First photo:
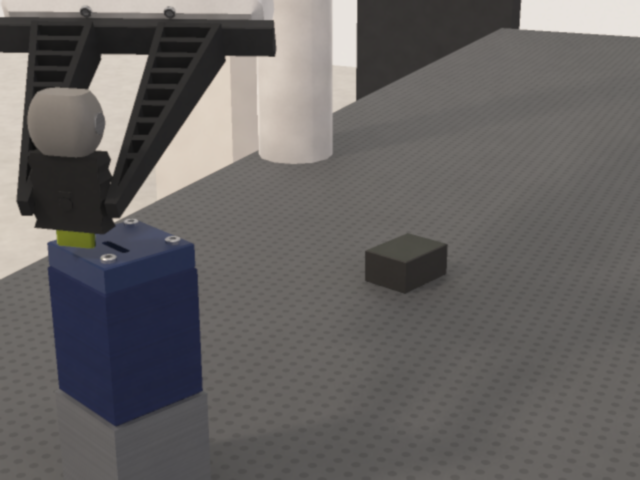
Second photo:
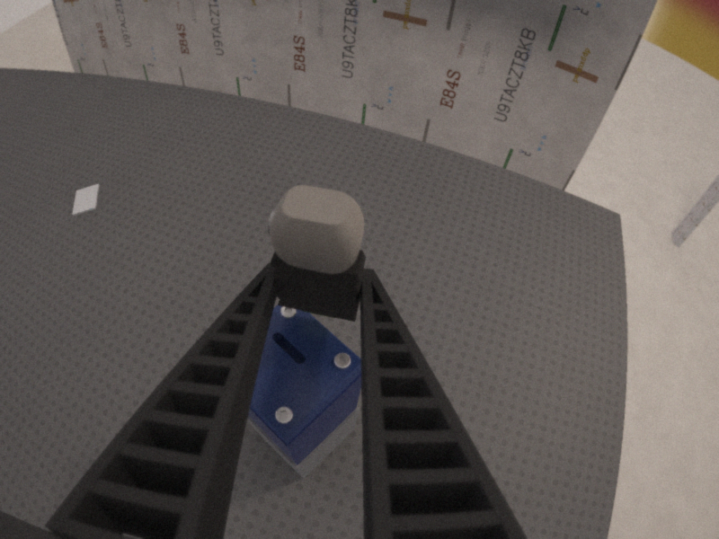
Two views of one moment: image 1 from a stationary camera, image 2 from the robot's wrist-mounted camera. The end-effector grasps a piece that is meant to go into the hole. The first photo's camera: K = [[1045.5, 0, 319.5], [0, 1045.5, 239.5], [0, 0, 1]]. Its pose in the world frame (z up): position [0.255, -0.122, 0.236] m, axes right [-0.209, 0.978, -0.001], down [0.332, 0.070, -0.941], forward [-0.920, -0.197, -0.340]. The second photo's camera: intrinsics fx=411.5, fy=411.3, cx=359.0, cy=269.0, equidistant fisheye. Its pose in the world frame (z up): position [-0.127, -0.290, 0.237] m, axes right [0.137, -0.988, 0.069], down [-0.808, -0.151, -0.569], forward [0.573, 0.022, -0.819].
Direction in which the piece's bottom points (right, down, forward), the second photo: [-0.07, 0.57, 0.82]

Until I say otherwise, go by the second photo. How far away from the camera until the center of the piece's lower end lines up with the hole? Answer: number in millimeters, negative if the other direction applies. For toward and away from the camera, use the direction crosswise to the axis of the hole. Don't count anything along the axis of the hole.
-10.5

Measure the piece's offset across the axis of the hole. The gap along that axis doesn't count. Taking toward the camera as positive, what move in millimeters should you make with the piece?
10.5 mm
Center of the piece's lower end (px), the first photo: (76, 245)
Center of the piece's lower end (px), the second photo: (319, 311)
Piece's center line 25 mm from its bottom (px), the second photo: (318, 271)
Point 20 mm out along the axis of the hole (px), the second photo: (283, 321)

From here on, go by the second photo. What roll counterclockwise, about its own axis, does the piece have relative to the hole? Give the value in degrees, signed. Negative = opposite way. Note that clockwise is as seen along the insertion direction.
32
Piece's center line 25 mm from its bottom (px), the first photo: (70, 176)
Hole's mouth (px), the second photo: (288, 347)
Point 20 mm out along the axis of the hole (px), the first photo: (111, 193)
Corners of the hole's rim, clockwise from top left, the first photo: (100, 242), (108, 240), (131, 251), (123, 253)

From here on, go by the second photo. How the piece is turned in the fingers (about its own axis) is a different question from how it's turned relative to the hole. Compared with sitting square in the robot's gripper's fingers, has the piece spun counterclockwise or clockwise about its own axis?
Clockwise
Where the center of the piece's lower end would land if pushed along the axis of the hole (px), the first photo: (77, 258)
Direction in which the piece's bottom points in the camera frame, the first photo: [0.00, 0.94, 0.34]

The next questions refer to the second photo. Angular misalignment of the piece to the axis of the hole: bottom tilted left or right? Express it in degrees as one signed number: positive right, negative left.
0
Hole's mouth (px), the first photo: (115, 246)
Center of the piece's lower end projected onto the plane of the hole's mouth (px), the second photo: (319, 317)

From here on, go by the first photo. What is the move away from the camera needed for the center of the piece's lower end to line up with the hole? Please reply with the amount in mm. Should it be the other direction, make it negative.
8.8

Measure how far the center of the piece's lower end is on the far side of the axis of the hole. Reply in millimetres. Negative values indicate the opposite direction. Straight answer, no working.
-8.8
